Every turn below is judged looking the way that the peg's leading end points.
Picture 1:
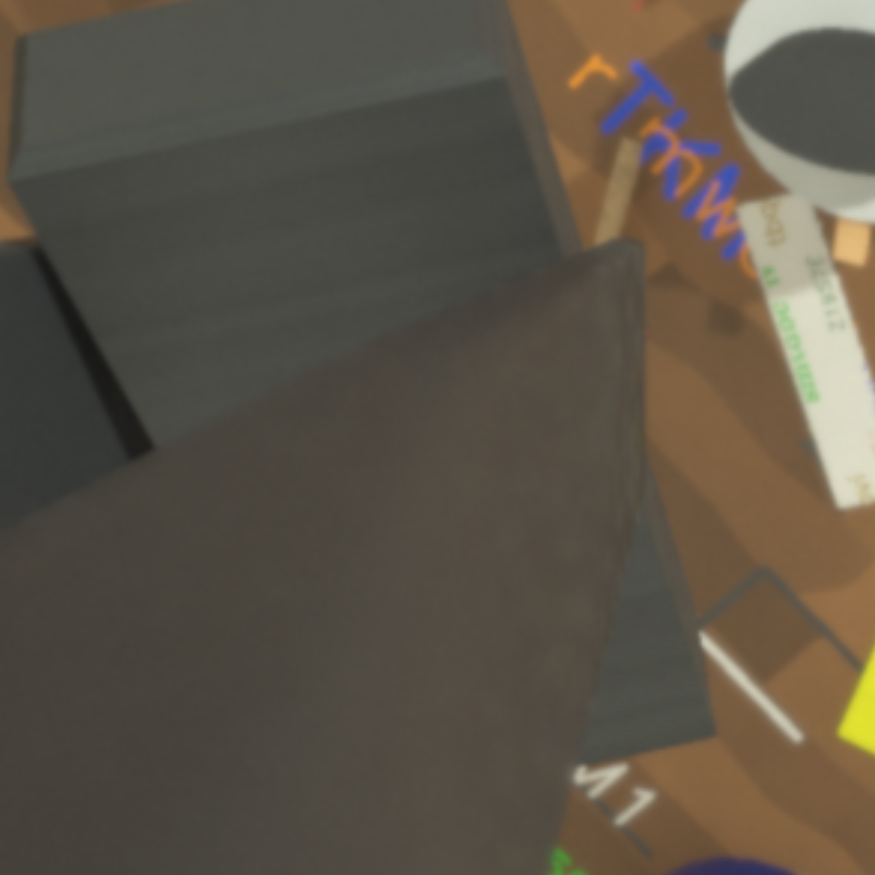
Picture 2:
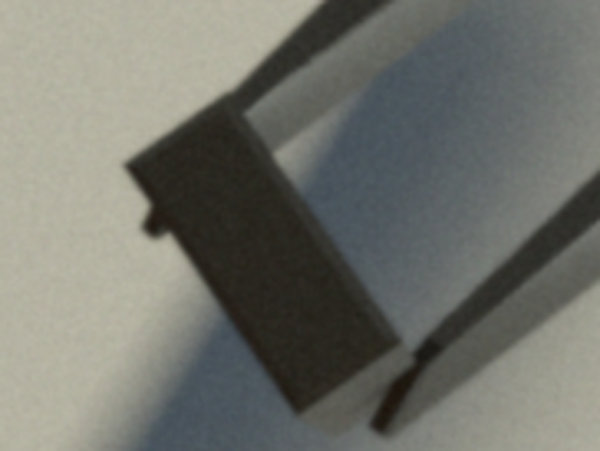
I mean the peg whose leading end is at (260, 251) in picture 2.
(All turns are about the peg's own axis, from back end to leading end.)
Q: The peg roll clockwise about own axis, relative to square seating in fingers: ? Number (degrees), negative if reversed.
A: -14
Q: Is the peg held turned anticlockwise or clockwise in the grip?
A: anticlockwise
